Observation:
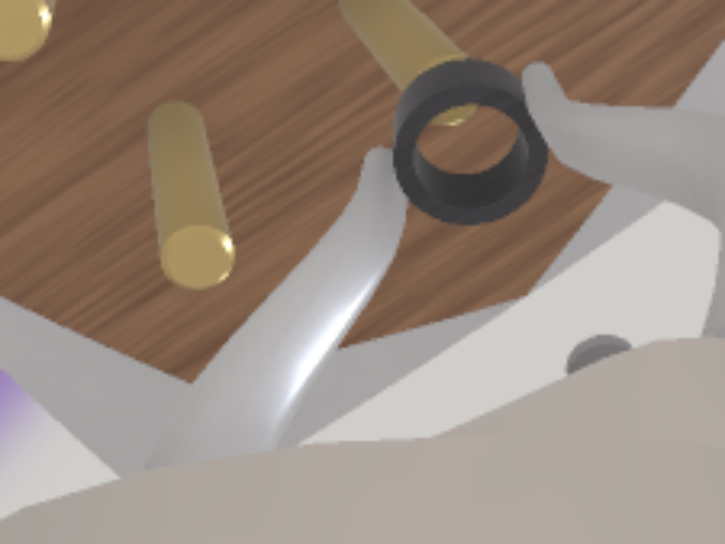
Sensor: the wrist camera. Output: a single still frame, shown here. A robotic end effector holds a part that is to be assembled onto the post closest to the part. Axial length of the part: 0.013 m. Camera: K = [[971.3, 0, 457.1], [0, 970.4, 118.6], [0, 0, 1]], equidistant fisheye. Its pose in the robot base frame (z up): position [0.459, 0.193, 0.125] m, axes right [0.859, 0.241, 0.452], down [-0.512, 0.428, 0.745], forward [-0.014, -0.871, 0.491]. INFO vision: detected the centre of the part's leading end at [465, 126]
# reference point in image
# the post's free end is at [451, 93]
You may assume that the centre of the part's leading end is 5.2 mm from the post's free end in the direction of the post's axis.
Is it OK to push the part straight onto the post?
Not yet. Tilt the part's tail end 15° right, pivoting on its leading end. Move the part 4 mm up in the image. Then push it straight on.

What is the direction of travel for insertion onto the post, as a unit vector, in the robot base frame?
[-0.10, -1.00, 0.00]

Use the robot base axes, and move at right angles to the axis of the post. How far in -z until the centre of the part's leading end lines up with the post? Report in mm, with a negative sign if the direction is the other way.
4

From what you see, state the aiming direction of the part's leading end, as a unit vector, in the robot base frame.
[0.14, -0.98, 0.12]

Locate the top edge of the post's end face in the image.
[450, 64]

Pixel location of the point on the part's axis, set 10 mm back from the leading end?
[469, 150]

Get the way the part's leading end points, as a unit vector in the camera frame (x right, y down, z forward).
[-0.06, -0.40, 0.92]

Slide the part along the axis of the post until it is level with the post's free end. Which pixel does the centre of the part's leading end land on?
[456, 115]

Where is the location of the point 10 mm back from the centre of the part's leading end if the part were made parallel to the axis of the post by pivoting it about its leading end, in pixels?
[485, 148]

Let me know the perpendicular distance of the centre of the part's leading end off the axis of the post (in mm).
5 mm
